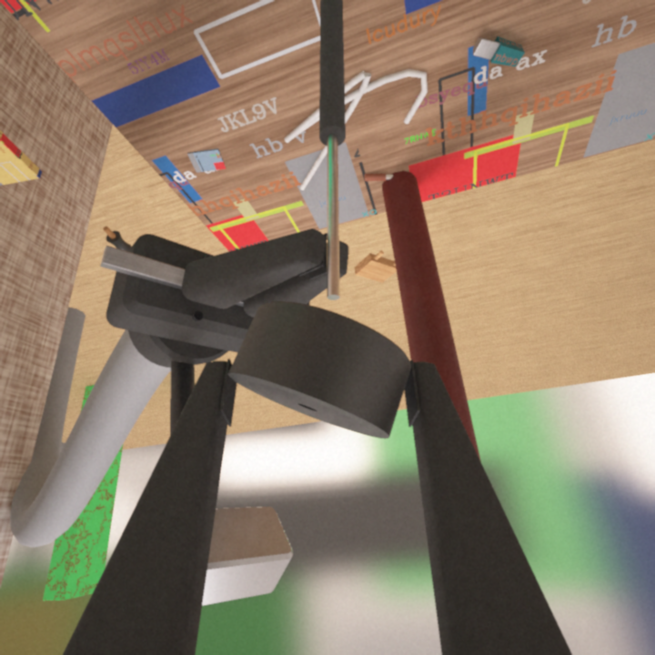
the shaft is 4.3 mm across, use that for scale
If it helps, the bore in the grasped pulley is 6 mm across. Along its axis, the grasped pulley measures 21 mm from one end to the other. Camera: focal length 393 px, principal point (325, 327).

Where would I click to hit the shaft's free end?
(333, 297)
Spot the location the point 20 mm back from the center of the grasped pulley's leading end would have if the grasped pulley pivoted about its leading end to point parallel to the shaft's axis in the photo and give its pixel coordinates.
(333, 407)
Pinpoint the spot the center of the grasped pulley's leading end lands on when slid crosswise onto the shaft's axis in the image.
(333, 349)
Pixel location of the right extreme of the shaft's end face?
(339, 297)
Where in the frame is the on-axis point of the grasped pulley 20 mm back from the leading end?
(308, 403)
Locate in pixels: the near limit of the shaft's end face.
(333, 294)
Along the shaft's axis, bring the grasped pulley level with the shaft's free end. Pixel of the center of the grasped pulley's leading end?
(332, 285)
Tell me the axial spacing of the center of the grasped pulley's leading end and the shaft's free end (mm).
18.2 mm
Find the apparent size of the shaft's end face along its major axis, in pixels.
13 px
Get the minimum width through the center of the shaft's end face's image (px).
5 px
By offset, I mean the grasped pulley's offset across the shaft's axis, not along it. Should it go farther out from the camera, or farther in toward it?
Farther out from the camera, 8.8 mm.
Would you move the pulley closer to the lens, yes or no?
No
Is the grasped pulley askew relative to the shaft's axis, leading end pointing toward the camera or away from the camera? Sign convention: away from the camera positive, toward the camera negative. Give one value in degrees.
-1
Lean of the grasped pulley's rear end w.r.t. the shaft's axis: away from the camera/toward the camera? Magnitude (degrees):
Away, 1 degree
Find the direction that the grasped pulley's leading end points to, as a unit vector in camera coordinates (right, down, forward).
[0.35, -0.89, 0.30]
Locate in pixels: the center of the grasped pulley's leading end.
(333, 340)
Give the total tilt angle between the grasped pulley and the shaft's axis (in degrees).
21 degrees
